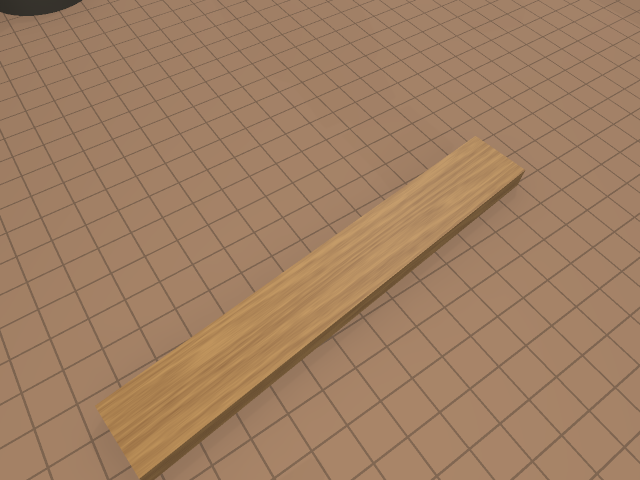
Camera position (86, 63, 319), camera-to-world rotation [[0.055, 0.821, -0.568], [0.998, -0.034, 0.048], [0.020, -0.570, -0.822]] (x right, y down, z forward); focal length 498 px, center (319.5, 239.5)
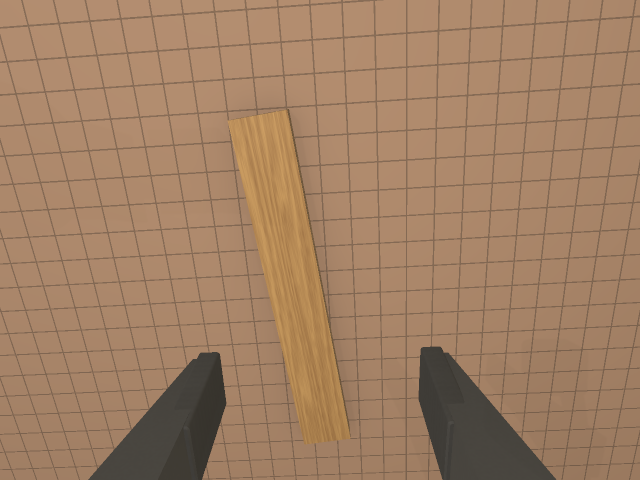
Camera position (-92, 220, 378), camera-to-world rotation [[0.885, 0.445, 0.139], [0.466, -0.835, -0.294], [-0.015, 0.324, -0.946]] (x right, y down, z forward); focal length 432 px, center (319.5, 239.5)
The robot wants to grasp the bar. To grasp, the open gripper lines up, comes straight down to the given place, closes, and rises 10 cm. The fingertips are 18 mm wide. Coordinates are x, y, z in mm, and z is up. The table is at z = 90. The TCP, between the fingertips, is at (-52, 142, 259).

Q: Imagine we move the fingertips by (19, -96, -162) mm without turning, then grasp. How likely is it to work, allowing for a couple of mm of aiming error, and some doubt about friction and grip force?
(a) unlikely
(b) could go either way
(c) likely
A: a
